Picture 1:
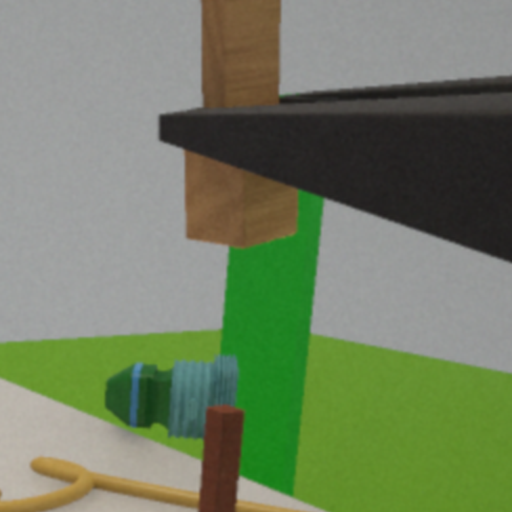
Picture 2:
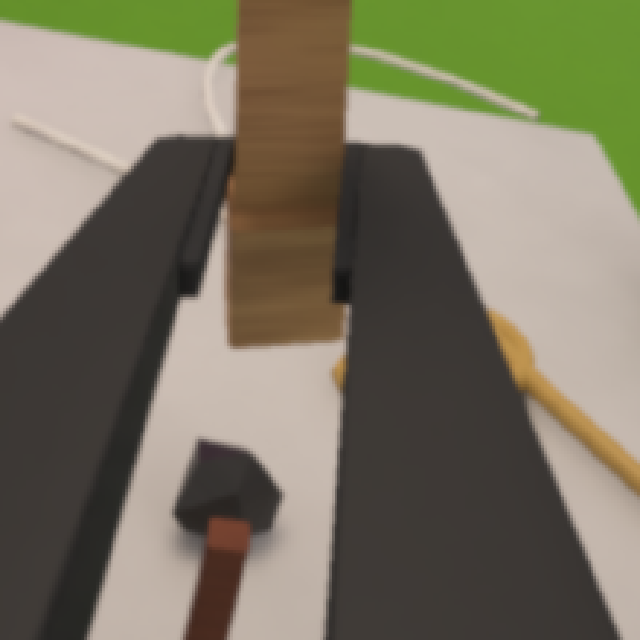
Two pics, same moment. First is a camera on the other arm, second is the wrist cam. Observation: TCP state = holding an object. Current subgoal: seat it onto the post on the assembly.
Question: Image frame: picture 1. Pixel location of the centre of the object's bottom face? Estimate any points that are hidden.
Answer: (240, 235)
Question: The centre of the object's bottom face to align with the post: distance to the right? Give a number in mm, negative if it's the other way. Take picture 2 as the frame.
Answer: 0.0
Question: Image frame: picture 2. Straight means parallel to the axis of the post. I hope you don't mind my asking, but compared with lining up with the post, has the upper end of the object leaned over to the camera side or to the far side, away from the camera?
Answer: Camera side
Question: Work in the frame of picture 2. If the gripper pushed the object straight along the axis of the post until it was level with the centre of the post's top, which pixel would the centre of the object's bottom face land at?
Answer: (230, 534)
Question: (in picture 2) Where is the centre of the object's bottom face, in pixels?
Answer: (282, 311)
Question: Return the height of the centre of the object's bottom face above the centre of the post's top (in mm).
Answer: 30.7 mm
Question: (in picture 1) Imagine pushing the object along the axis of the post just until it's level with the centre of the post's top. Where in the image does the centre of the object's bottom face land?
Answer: (225, 408)
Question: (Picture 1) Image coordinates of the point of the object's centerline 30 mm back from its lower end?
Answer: (241, 51)
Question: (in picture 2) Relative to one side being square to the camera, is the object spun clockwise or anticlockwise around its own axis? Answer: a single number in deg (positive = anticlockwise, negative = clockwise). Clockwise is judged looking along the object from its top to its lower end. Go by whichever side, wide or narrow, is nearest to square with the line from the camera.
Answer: +6
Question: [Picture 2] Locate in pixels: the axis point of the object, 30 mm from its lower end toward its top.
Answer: (290, 84)
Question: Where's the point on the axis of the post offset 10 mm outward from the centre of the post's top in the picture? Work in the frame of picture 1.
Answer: (230, 354)
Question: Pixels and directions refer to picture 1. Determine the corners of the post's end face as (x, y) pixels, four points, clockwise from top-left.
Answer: (204, 407), (226, 404), (246, 410), (224, 413)
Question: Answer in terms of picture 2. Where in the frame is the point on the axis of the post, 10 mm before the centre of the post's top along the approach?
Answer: (246, 462)
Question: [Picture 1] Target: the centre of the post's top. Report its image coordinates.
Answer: (225, 409)
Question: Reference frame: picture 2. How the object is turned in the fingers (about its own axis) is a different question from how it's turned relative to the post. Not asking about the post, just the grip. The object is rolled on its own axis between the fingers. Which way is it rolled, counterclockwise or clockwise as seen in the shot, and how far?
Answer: Counterclockwise, 10°
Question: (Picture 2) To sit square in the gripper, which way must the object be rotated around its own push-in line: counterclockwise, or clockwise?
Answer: It must be rotated clockwise, by 10 degrees.
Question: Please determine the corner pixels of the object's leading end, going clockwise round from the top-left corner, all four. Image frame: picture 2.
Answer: (223, 281), (332, 274), (345, 343), (227, 351)
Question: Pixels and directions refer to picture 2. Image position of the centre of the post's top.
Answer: (229, 534)
